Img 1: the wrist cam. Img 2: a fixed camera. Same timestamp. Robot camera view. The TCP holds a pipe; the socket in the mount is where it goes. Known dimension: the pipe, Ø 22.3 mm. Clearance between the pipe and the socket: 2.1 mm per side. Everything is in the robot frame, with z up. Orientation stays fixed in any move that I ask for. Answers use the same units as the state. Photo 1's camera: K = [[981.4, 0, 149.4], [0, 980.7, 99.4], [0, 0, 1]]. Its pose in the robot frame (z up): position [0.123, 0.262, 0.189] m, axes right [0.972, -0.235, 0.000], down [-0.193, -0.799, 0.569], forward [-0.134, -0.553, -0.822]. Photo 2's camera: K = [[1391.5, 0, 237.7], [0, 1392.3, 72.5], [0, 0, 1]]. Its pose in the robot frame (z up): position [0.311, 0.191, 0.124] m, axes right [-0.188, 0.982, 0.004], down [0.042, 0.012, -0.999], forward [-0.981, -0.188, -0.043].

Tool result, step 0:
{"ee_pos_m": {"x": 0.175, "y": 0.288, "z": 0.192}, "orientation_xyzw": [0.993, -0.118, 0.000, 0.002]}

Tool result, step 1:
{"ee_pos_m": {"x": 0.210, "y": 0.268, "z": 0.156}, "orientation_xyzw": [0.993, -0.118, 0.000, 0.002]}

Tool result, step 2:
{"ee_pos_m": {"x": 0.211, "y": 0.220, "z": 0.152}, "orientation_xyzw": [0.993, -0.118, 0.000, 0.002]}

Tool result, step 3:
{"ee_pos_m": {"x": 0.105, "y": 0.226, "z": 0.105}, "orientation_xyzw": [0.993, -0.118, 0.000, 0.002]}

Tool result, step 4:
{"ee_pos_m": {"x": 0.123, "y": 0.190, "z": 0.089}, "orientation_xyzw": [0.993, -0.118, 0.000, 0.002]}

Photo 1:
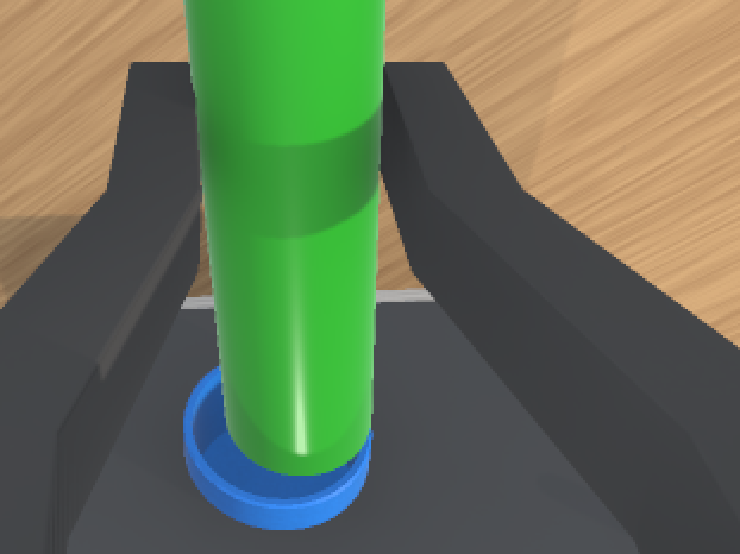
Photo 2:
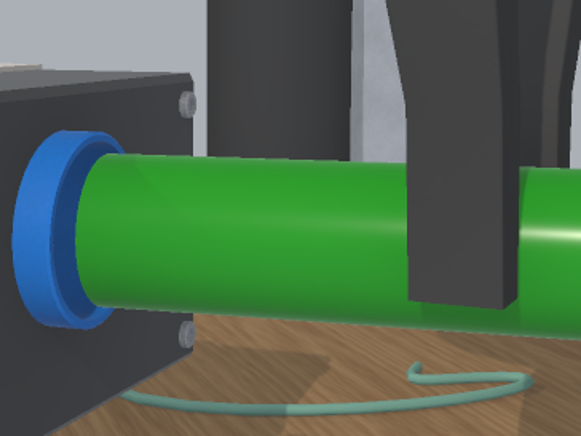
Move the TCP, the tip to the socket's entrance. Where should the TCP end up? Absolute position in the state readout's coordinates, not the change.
{"x": 0.119, "y": 0.187, "z": 0.088}
